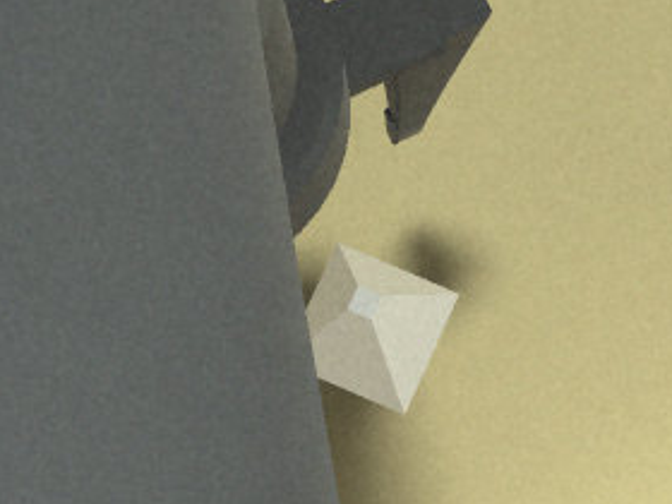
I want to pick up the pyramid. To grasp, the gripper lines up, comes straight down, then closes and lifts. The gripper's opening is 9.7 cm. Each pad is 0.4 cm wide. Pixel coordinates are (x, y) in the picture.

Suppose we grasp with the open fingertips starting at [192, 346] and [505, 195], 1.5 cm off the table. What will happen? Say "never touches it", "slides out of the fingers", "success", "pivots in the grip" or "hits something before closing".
slides out of the fingers
